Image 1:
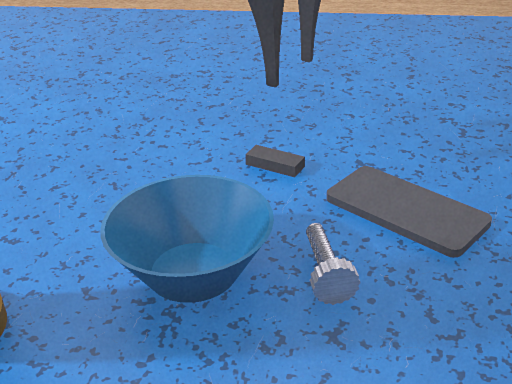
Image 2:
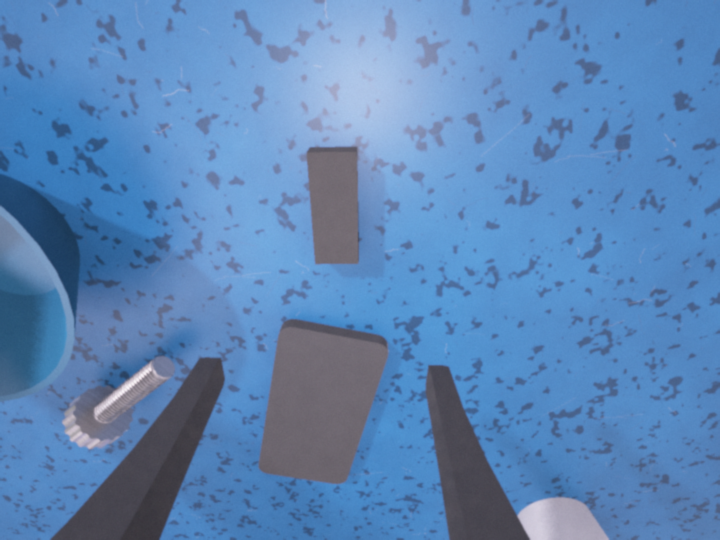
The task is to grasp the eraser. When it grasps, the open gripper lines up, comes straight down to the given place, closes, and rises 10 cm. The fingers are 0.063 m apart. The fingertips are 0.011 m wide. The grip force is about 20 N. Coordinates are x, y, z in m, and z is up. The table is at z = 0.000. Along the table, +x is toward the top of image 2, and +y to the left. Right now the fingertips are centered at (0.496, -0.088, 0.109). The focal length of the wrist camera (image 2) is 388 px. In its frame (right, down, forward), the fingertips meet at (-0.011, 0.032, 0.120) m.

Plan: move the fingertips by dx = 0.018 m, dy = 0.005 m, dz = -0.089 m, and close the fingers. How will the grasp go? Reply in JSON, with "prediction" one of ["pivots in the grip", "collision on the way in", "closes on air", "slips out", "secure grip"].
{"prediction": "closes on air"}

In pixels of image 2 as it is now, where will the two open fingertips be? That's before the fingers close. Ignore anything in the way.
(267, 212) and (395, 216)
